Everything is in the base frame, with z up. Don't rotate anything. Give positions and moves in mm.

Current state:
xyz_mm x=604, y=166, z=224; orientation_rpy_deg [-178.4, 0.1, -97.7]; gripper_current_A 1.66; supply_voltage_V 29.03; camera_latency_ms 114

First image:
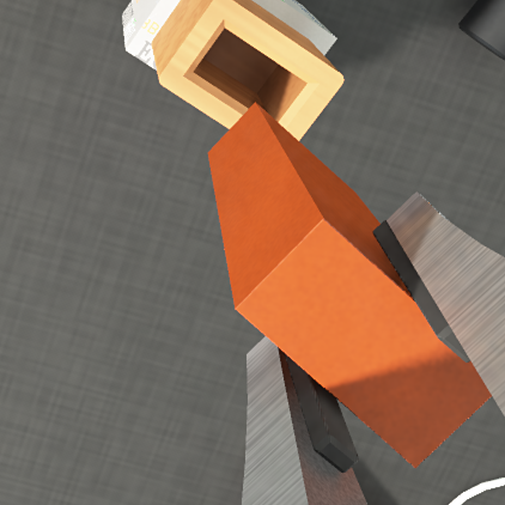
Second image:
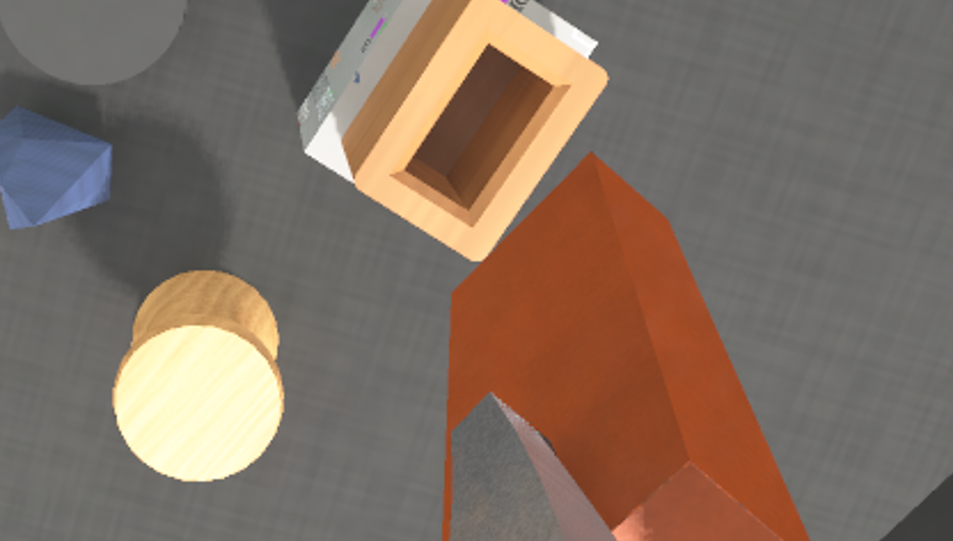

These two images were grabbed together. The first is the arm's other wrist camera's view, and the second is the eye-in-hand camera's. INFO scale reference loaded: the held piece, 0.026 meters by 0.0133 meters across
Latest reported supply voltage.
29.03 V
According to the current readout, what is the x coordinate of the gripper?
604 mm
